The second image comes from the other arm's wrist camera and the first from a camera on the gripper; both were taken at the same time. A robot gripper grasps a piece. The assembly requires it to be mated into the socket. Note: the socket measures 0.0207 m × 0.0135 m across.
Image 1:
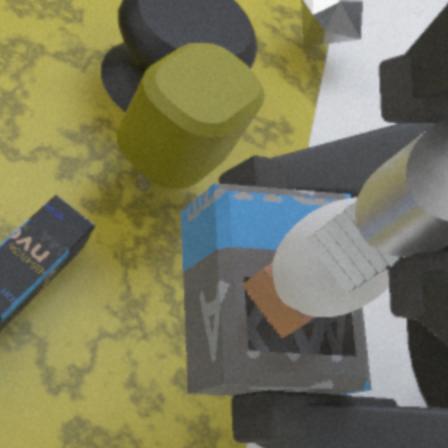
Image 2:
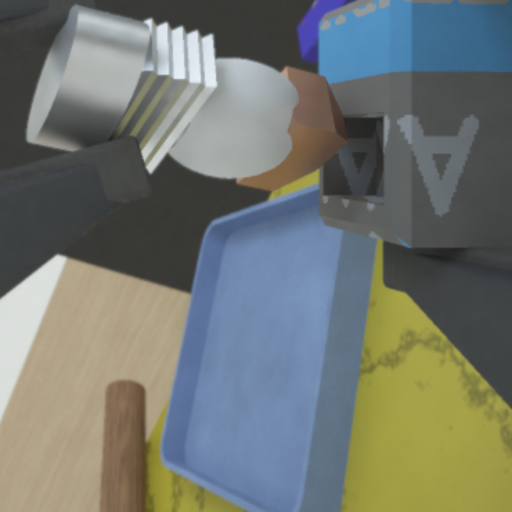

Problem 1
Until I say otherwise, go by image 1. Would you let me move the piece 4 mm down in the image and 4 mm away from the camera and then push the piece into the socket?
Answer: No. Swing the piece's tail end 8° down in the image and 12° toward the camera, pivoting on its leading end. Roll it 34° clockwise, as seen from its tail end. Then make that move, and slide it straight in.

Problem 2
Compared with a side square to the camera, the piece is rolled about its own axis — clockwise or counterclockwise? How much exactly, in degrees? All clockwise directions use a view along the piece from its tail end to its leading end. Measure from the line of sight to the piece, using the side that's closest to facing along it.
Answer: 0°

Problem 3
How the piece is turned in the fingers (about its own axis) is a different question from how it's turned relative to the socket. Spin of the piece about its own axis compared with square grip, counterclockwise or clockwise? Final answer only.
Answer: counterclockwise
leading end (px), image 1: [277, 300]
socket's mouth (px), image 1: [299, 316]
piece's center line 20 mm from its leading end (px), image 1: [345, 252]
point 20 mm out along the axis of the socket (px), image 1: [359, 293]
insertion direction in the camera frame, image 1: [-0.17, 0.31, 0.93]
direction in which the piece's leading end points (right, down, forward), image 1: [-0.31, 0.48, 0.82]
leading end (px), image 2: [329, 142]
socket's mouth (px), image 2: [350, 157]
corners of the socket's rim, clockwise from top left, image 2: [323, 117], [383, 111], [383, 205], [323, 195]
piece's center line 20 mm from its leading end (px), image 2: [218, 117]
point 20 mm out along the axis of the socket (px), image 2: [227, 157]
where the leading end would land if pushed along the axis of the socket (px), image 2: [337, 142]
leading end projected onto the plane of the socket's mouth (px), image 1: [273, 302]

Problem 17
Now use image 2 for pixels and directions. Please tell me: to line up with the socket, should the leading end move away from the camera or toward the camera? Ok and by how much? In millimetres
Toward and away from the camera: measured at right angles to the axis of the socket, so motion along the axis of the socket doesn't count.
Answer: toward, 5 mm
